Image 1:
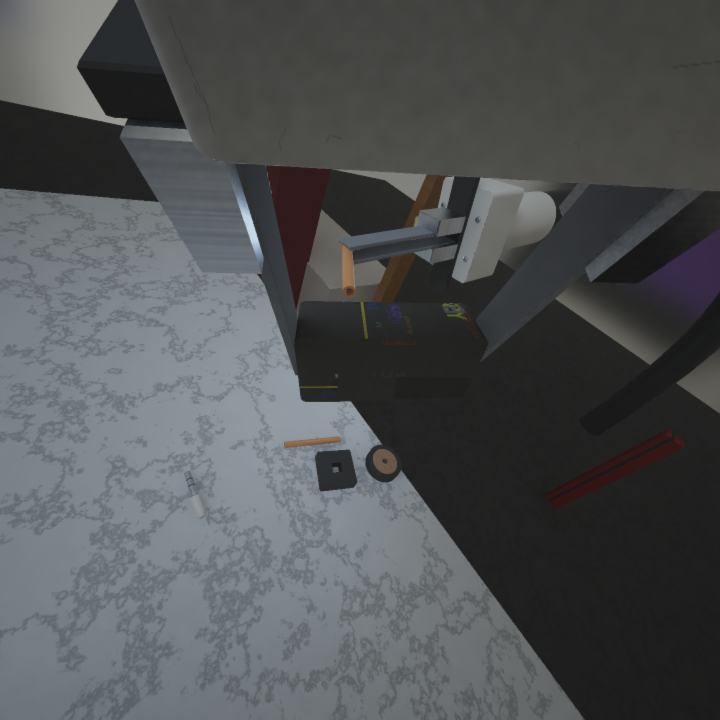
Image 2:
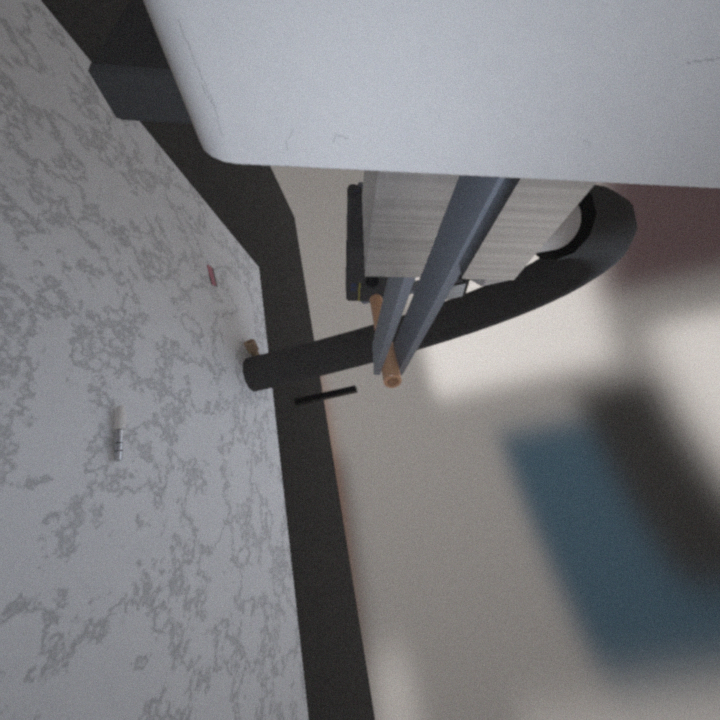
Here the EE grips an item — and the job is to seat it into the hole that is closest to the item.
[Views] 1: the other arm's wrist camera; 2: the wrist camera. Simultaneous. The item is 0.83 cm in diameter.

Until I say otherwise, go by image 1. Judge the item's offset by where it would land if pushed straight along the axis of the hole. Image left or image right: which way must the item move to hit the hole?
Image left
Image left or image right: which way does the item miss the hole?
Image right
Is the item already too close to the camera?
No
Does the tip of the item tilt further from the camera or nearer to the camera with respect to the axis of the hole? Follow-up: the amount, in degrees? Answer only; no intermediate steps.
0°
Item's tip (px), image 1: [349, 292]
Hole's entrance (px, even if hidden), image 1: [339, 331]
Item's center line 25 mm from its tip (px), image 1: [348, 272]
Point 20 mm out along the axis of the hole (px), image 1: [339, 309]
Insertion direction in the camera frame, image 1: [0.07, 0.68, -0.73]
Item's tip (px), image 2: [376, 300]
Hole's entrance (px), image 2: [372, 281]
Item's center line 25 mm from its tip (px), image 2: [380, 320]
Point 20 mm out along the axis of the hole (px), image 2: [374, 293]
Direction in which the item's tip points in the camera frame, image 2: [-0.06, -0.63, 0.77]
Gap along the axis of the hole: 41.6 mm
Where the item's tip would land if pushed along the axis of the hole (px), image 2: [370, 273]
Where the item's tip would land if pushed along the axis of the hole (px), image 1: [352, 333]
